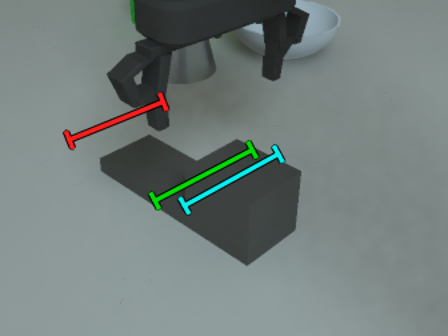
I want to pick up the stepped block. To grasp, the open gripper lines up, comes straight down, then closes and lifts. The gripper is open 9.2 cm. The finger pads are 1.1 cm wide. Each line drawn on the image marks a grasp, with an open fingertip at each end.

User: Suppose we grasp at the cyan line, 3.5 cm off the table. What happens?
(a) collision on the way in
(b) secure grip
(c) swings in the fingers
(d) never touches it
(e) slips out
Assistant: b
